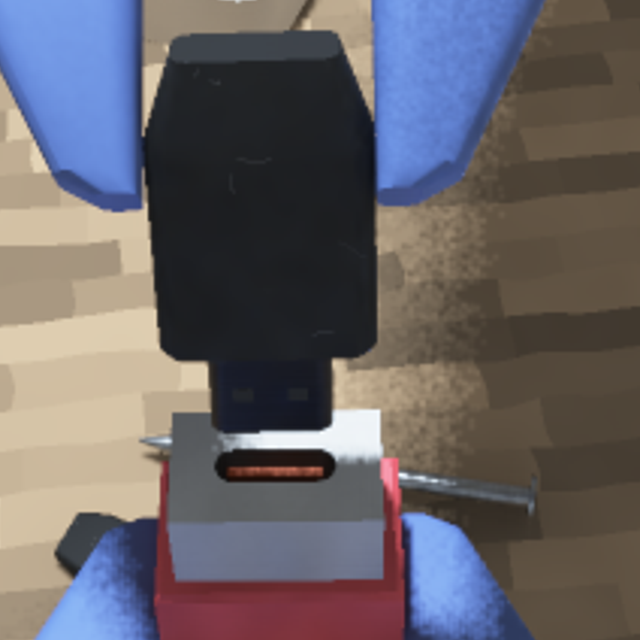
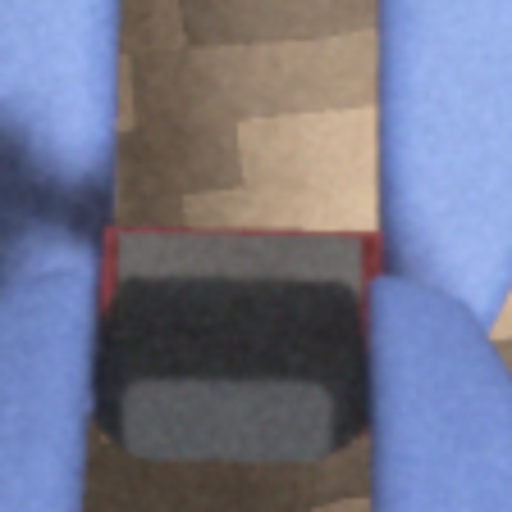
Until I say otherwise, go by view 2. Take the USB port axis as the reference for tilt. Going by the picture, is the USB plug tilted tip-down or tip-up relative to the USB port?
tip-up
